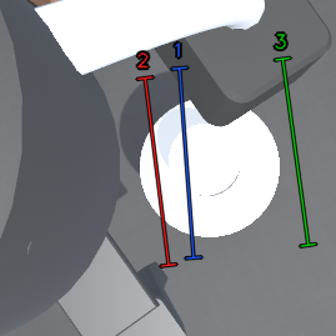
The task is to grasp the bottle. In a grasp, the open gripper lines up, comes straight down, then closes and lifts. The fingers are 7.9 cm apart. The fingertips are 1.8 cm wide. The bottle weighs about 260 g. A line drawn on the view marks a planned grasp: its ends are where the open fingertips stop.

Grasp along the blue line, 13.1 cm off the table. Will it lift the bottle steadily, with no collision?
Yes
